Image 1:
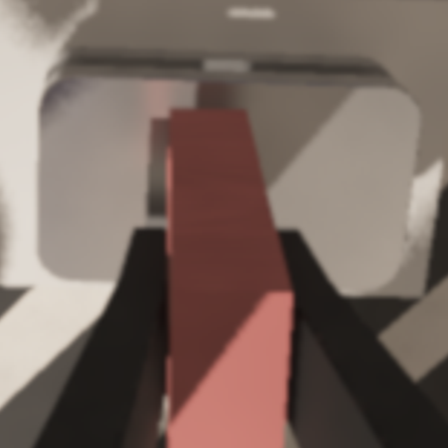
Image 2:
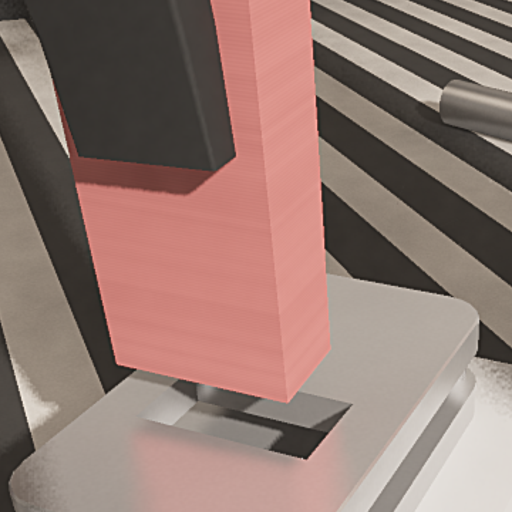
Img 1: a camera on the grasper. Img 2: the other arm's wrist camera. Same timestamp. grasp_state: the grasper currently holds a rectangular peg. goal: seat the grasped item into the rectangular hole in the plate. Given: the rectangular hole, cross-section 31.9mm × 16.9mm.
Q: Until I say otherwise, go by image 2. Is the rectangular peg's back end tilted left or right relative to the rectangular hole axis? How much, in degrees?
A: 0°

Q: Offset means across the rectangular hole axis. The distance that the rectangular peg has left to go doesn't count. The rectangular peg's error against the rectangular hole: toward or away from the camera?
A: Away

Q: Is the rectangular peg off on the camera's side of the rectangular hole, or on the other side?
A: the other side

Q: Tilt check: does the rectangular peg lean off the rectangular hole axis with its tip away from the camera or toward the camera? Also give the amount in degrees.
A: away, 3°
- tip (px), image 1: (205, 175)
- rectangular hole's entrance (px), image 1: (184, 184)
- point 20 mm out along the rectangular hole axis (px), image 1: (191, 226)
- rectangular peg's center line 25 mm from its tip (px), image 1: (211, 233)
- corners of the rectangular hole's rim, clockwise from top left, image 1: (150, 117), (226, 119), (217, 248), (143, 246)
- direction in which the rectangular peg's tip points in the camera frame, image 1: [0.03, -0.28, 0.96]
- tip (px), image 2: (225, 356)
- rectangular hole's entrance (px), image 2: (245, 410)
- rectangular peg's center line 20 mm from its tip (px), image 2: (209, 249)
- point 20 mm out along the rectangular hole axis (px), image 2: (232, 304)
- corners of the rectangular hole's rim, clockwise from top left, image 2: (135, 416), (192, 366), (353, 404), (306, 460)
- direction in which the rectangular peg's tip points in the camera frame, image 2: [-0.01, 0.80, 0.60]
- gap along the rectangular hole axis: 7.1 mm
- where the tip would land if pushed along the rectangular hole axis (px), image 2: (229, 391)
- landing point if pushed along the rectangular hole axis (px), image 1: (203, 162)
